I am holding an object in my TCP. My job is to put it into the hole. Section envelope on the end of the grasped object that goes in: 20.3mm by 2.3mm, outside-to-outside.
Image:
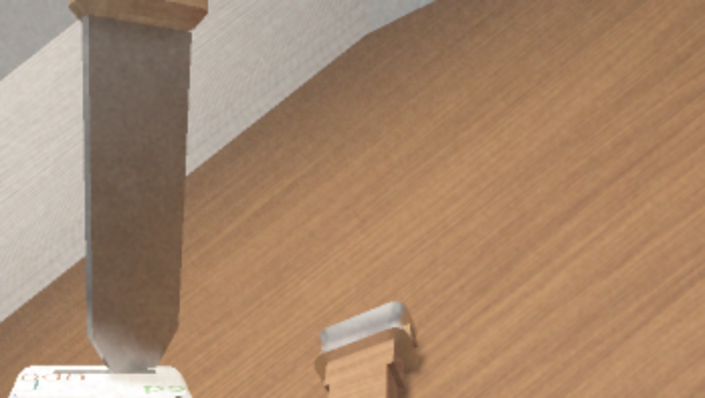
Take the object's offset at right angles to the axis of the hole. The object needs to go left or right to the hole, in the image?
Left

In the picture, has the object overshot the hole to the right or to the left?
It has overshot to the right.

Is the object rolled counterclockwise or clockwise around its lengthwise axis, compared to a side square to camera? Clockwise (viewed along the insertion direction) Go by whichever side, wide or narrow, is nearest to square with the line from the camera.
Counterclockwise

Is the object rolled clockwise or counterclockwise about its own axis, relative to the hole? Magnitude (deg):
Counterclockwise, 29 degrees

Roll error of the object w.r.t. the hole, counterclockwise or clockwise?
Counterclockwise

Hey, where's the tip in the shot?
(133, 370)

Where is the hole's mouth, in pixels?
(104, 371)

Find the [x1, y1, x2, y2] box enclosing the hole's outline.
[52, 369, 156, 373]

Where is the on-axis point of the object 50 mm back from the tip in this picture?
(137, 83)

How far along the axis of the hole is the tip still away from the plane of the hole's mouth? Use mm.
0.1 mm

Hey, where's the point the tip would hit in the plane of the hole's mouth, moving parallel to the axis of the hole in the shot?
(133, 371)

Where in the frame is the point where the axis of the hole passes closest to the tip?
(104, 371)
